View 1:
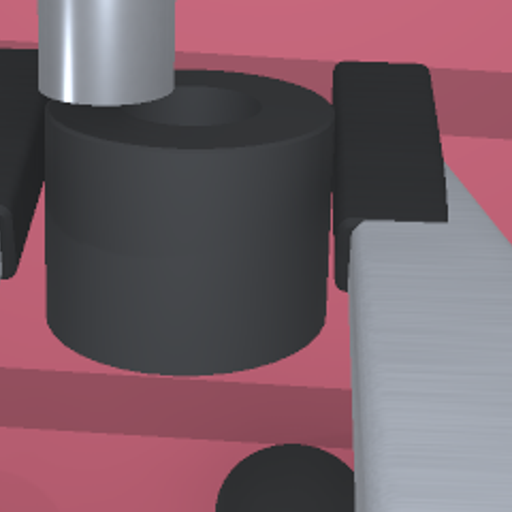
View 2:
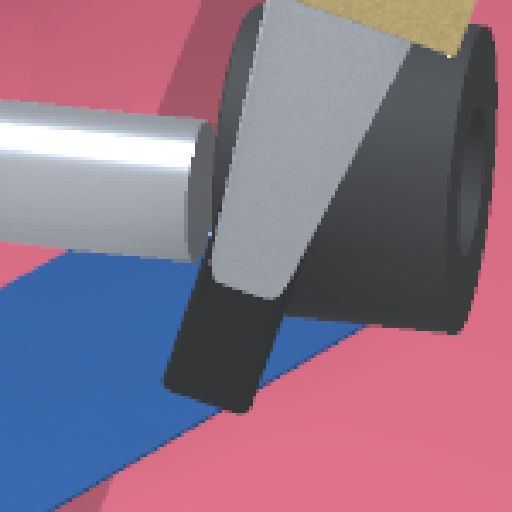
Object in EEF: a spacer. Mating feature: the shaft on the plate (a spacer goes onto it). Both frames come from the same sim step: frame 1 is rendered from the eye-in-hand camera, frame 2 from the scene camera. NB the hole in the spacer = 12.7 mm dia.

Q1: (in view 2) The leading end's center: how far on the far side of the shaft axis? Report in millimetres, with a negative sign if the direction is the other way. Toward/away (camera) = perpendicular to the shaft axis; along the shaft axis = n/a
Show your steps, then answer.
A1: View 2: leading end at [243, 157], shaft at [201, 191]
View 1: leading end at [191, 104], shaft at [106, 86]
Let g be the gap along the axis, d the offset away from view 2's camera, and s the offset downward in view 2
s ≈ -3.1 mm
In view 2 it looks 3.3 mm out along the axis: 0.98 g + 0.2 d = 3.3
In view 1 it looks 7.5 mm across the axis (right is positive): 0.85 d - 0.52 s = 7.5
Solving: g = 2.0 mm, d = 6.9 mm
Final answer: 6.9
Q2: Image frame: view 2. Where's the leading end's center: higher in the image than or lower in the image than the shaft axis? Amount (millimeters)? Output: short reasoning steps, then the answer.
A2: Leading end at [243, 157], shaft at [201, 191]
Gap along the axis ≈ 2.0 mm
Pushed straight on, it lands at [221, 155]
Its miss has a component of 37.8 px up in the image
Scale that way ≈ 12.02 px/mm
Offset = 37.8 / 12.02 = 3.1 mm
Final answer: 3.1 mm higher
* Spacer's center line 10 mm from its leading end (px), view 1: [189, 210]
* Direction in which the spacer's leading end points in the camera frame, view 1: [0.03, -0.98, -0.21]
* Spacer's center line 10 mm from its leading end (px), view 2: [359, 169]
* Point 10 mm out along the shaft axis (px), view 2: [319, 203]
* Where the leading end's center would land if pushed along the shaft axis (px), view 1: [191, 83]
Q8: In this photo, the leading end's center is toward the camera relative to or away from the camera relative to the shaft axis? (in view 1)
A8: Away
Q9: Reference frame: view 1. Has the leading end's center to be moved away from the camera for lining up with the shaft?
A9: No
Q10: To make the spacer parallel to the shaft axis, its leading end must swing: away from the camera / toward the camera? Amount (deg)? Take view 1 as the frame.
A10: 0°
